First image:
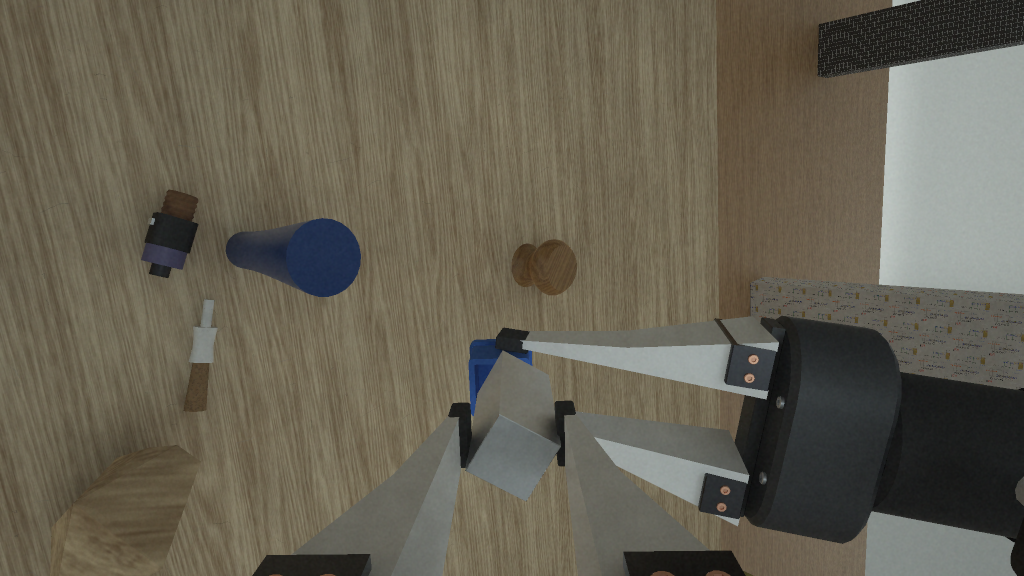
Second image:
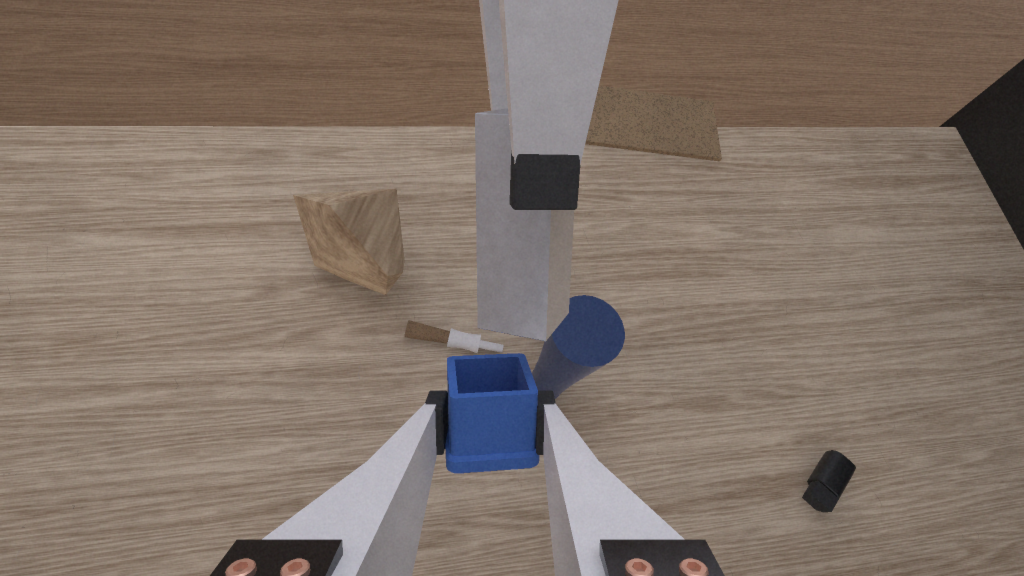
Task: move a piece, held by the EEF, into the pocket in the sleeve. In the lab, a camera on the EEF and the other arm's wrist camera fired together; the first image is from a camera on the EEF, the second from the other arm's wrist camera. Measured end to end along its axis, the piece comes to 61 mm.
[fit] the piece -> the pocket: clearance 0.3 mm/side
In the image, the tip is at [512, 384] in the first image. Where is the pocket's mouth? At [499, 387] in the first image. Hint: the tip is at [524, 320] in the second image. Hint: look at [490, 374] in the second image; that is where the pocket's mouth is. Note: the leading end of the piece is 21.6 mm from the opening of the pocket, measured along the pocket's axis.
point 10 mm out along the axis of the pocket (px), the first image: [499, 396]
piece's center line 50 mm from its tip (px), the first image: [512, 441]
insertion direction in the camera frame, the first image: [0.02, -0.19, 0.98]
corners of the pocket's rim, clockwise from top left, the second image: [454, 359], [518, 356], [529, 389], [458, 393]
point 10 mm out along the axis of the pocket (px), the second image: [490, 346]
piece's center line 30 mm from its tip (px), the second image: [526, 225]
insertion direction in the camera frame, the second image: [-0.02, 0.93, 0.36]
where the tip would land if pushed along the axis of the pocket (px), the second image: [522, 382]
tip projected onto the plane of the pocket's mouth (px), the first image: [513, 366]
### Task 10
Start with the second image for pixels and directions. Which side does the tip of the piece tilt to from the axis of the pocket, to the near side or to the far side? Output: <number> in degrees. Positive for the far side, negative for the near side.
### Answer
0.8
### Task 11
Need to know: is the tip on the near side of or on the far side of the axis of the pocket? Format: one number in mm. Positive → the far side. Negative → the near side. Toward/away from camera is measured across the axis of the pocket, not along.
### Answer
-5
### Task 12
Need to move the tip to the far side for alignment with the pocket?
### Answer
yes
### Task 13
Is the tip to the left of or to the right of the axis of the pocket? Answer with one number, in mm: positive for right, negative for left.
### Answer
11
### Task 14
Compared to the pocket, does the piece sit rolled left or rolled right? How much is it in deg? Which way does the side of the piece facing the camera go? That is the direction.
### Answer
left, 31.0 deg
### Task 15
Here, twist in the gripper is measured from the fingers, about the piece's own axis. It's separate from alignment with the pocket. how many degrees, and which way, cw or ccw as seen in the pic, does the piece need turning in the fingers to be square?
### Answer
31.0° ccw
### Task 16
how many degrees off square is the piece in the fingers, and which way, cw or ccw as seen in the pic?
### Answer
31.0° cw
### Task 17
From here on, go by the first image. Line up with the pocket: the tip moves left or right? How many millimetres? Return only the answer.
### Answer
left, 6 mm
